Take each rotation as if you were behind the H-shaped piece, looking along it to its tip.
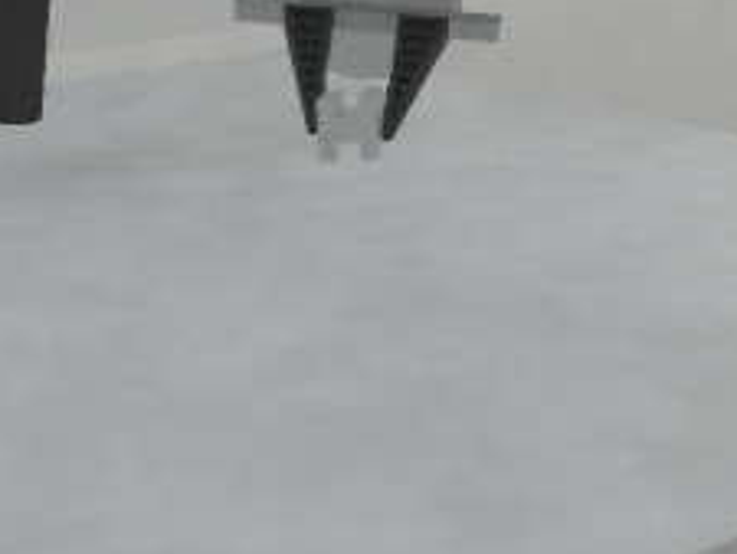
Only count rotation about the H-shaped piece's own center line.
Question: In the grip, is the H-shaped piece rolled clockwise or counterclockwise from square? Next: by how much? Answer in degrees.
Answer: 8° clockwise
